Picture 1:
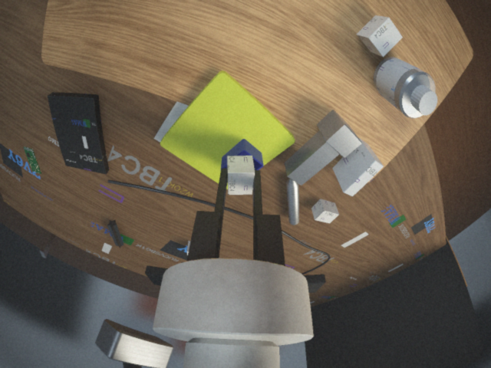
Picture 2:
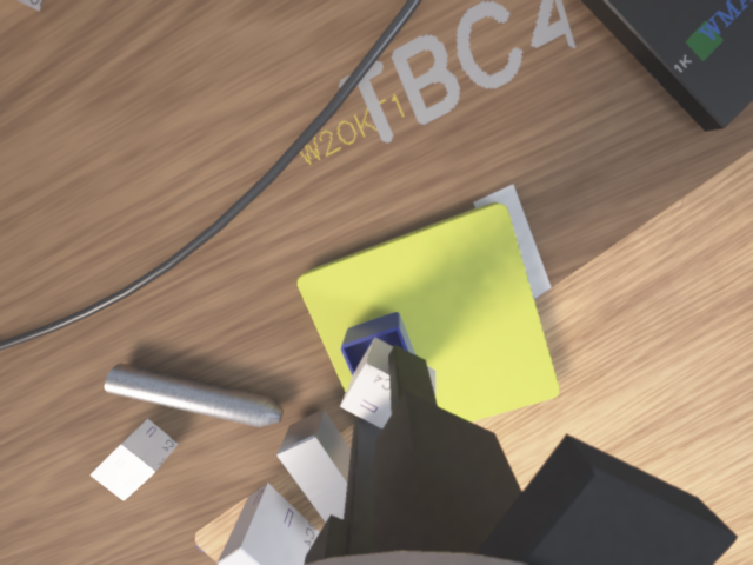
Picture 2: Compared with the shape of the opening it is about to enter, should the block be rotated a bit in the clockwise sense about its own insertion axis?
Yes
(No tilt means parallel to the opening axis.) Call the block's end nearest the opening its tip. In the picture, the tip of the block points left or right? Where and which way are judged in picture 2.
right
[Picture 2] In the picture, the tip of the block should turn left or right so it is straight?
left
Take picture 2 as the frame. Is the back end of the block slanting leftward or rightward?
It slants leftward.
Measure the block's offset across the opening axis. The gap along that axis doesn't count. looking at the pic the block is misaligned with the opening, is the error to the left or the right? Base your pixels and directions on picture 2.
to the right
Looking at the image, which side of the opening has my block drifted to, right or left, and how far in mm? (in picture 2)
Right, 4.5 mm
